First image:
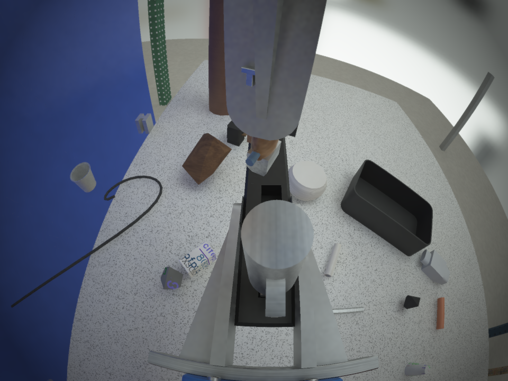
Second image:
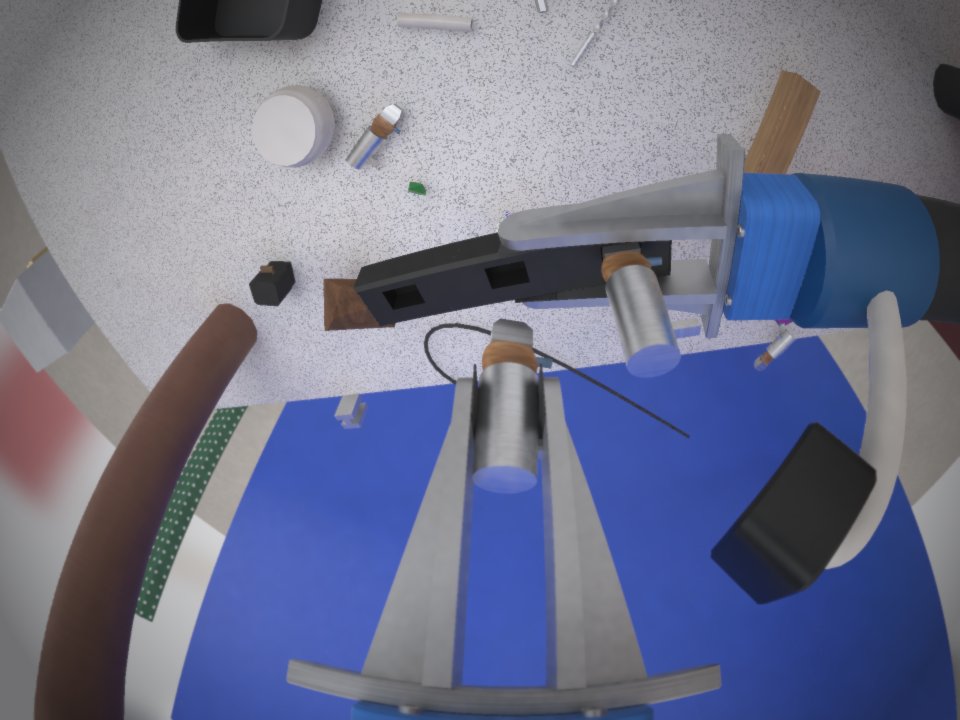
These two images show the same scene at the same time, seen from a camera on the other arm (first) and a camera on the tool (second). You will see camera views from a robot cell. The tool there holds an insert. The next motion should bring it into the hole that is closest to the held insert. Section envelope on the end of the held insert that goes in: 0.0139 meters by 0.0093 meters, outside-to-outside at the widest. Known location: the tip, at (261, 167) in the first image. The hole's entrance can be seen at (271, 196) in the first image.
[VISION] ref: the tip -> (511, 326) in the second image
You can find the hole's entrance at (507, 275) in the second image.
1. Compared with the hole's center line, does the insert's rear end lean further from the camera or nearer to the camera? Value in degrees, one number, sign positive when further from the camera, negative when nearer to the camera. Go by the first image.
0
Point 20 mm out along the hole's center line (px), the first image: (272, 171)

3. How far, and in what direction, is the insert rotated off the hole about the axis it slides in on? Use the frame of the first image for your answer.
24 degrees clockwise
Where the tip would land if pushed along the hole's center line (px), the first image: (262, 196)

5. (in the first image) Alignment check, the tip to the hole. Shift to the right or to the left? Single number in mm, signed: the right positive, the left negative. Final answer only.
4.7
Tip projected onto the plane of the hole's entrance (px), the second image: (510, 284)

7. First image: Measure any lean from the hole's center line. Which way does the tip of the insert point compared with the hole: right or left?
Left

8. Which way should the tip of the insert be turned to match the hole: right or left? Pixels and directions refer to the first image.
Right
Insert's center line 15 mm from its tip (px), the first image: (265, 142)
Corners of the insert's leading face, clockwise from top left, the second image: (500, 318), (524, 322), (521, 333), (497, 330)

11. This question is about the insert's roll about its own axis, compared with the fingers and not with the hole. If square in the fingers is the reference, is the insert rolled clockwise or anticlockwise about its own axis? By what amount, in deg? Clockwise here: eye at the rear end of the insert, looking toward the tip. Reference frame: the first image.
Clockwise, 11°
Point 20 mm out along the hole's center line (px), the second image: (507, 311)

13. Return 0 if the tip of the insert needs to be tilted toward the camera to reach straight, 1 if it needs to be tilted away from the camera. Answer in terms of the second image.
0

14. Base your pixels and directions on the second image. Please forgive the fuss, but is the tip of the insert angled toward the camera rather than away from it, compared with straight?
No
